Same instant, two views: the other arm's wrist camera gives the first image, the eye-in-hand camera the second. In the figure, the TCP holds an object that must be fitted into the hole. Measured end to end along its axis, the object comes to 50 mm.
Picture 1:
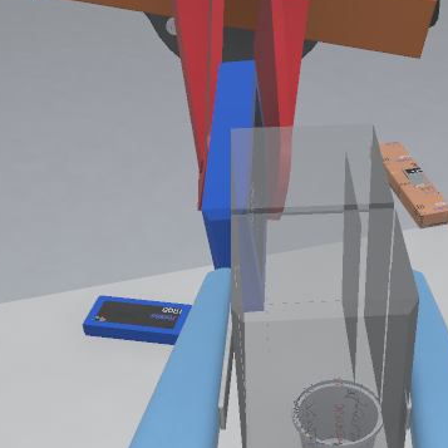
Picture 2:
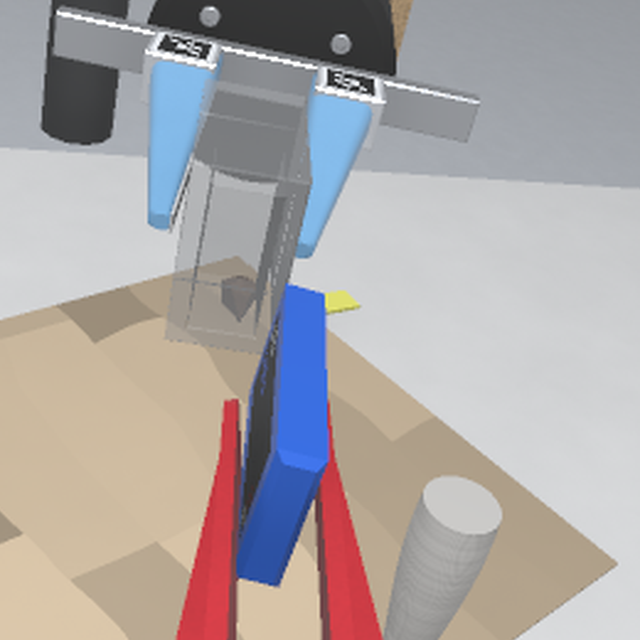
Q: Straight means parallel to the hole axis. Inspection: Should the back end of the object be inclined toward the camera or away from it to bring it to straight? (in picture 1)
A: The back end should be inclined 4° away from the camera.

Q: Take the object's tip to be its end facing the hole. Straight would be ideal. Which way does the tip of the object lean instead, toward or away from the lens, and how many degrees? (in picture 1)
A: Away from the lens, 4°

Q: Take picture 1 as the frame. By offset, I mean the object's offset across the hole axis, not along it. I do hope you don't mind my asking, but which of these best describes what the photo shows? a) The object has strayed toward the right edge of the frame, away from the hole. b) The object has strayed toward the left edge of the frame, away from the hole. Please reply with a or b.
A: b

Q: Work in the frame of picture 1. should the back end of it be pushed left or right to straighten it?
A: left

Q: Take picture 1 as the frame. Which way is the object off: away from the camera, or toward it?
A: away
